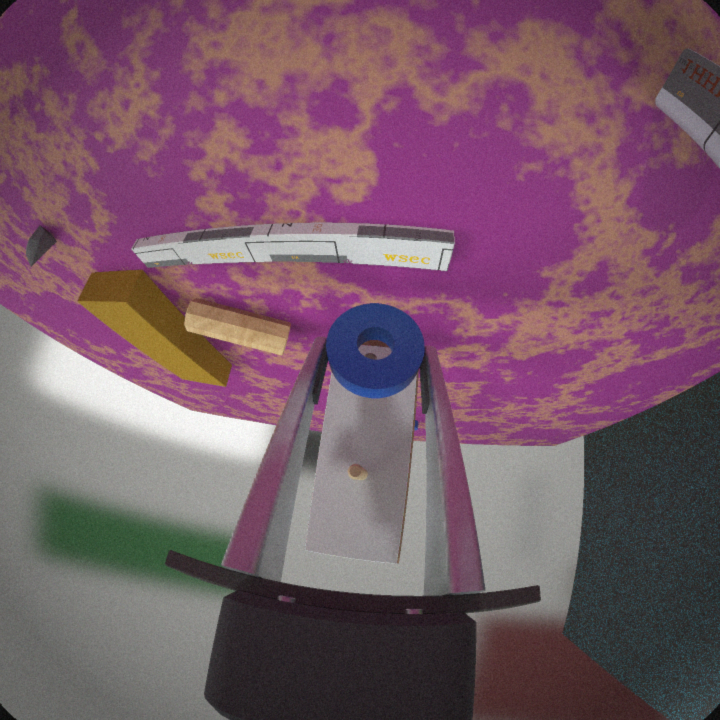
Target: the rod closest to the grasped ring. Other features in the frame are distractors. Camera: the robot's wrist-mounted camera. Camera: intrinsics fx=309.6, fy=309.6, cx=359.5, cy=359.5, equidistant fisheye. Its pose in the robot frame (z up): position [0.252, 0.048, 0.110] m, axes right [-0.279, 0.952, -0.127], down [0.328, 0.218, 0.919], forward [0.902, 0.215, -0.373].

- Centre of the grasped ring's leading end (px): (374,354)
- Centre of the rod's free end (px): (369,358)
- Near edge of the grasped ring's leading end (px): (378,398)
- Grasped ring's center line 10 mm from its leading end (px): (375,345)
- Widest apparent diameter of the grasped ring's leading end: 91 px
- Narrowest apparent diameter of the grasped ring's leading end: 81 px
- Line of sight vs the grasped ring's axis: 28 degrees
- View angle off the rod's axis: 23 degrees
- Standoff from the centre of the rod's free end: 5 mm
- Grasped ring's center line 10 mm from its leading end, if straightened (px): (374,347)
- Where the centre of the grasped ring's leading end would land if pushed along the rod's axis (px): (374,358)

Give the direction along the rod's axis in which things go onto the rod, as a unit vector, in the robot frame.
[0.94, 0.35, 0.00]

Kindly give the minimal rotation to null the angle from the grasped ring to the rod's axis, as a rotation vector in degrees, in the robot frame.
[-2, 4, 3]

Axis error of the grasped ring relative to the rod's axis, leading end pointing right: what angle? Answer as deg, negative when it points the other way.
-4

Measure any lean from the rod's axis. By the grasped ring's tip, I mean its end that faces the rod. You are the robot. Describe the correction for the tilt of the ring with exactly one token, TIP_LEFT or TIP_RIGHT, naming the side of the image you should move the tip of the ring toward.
TIP_RIGHT
